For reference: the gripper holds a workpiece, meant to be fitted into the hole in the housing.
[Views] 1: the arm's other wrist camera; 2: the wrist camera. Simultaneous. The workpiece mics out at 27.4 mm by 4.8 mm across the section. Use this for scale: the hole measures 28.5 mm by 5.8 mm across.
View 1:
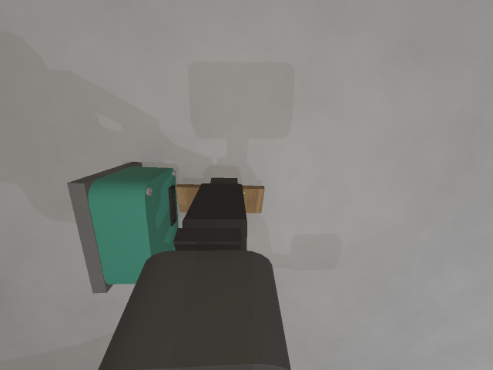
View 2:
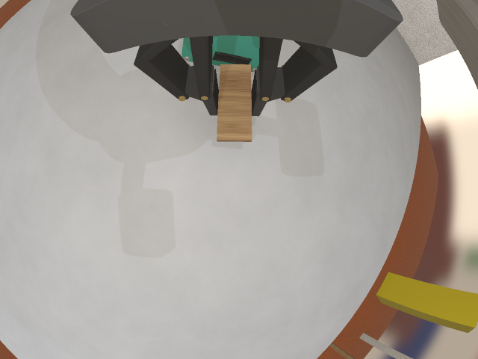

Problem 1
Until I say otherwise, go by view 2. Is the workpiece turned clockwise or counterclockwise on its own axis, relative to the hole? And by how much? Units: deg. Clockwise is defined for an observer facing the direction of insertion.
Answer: 17 degrees counterclockwise

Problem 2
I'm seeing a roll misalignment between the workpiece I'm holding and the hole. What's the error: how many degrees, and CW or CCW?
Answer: 17° CCW

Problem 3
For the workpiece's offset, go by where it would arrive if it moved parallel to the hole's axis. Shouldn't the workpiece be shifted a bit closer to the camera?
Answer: Yes

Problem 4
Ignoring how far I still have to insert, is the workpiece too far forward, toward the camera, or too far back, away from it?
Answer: It's too far back.

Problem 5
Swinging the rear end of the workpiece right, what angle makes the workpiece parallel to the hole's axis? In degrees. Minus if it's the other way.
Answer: 0
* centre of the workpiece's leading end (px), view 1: [178, 198]
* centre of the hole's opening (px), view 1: [174, 205]
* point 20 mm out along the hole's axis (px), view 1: [197, 206]
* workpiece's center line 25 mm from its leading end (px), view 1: [207, 199]
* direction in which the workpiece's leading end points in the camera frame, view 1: [-1.00, -0.02, -0.07]
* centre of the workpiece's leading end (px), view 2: [235, 65]
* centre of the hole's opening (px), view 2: [232, 59]
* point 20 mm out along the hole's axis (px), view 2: [231, 77]
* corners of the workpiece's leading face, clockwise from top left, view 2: [220, 64], [250, 64], [250, 67], [220, 67]
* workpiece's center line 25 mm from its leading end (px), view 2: [235, 87]
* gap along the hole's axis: 3 mm
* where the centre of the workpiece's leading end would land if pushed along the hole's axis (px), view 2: [235, 63]
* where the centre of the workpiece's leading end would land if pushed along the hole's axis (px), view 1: [175, 198]
